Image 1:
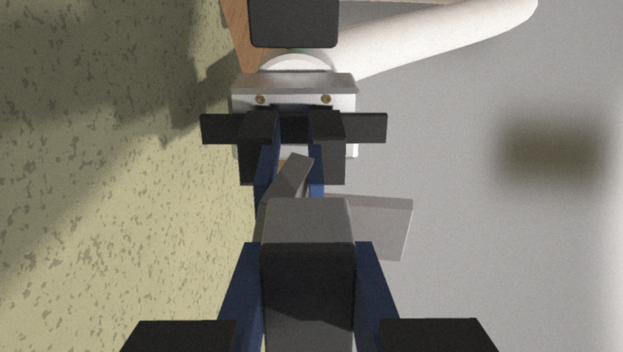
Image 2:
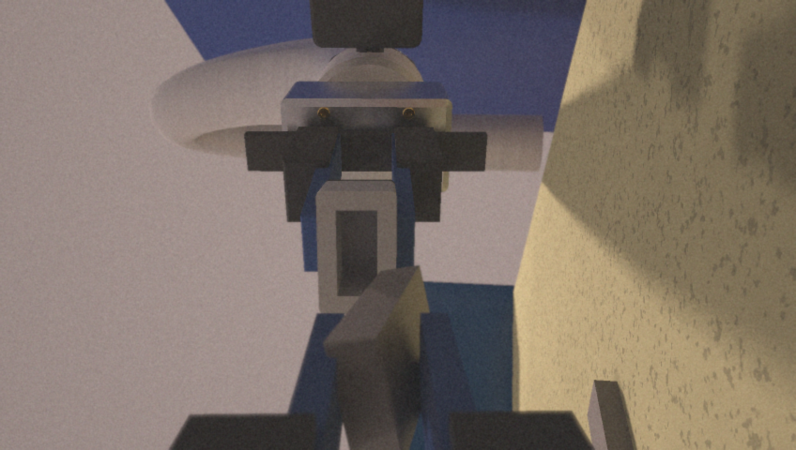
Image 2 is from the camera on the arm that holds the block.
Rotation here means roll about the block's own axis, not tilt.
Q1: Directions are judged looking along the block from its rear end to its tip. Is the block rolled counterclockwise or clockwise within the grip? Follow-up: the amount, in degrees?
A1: counterclockwise, 12 degrees
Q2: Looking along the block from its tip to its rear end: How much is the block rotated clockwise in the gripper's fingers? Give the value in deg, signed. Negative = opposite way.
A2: 12
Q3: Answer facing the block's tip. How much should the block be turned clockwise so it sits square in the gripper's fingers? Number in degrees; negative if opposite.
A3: -12
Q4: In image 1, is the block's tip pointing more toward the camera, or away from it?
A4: toward
